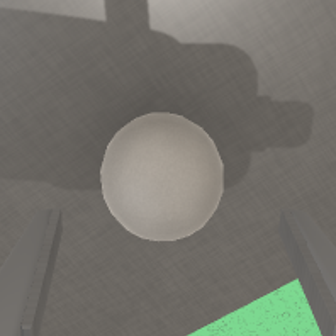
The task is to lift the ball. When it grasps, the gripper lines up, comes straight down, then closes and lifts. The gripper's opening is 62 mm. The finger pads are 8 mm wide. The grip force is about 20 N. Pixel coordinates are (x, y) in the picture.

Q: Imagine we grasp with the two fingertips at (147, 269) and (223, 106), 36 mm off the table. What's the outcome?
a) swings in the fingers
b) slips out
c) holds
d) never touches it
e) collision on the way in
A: b
